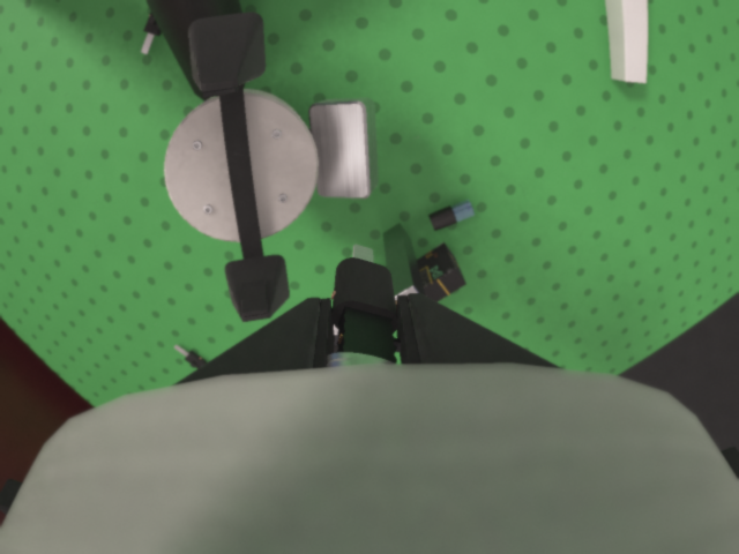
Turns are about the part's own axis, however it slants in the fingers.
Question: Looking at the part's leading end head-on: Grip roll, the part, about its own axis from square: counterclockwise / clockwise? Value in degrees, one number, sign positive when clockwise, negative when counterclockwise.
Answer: -20.7

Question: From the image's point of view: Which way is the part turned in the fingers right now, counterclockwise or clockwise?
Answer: clockwise

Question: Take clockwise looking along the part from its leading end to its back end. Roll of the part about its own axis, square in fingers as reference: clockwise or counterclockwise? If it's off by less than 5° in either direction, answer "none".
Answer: counterclockwise
